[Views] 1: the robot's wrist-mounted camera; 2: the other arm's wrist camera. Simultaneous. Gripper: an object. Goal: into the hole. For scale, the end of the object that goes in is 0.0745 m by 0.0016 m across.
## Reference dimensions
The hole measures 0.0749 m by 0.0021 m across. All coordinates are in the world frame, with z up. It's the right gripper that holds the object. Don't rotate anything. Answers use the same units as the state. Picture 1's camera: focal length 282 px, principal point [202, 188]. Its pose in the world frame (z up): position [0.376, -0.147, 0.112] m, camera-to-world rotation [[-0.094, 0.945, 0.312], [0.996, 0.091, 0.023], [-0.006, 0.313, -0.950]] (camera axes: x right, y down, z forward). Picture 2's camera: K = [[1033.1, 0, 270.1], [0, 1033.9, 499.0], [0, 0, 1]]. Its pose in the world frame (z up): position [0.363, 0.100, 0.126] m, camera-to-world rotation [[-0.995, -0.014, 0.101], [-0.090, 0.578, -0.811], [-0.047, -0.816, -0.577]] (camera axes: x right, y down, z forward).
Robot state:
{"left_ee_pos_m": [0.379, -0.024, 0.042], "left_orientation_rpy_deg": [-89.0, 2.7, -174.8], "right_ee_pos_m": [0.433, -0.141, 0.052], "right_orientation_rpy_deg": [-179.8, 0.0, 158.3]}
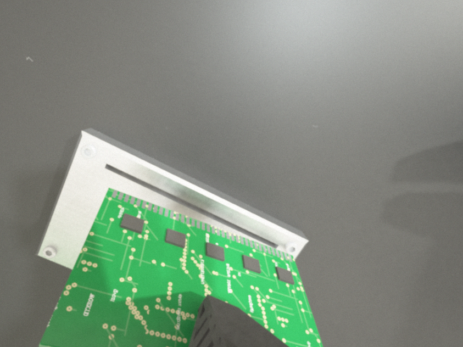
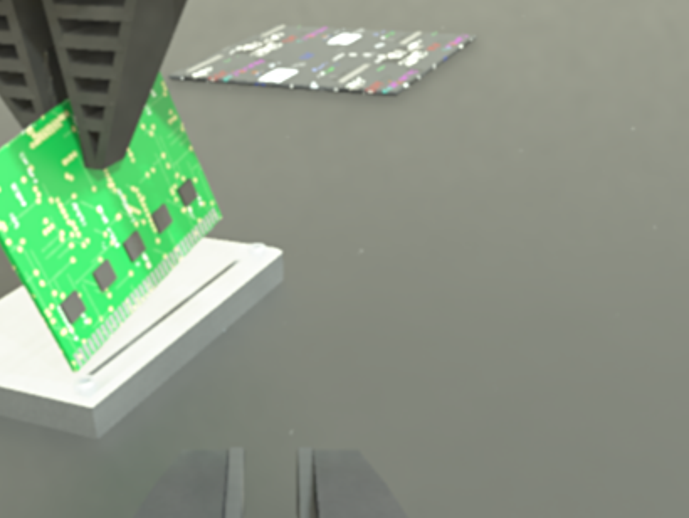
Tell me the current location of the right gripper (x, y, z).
[0.433, -0.141, 0.052]
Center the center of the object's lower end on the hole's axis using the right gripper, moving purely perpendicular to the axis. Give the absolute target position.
[0.430, -0.146, 0.052]
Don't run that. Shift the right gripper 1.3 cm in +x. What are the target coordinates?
[0.446, -0.141, 0.052]
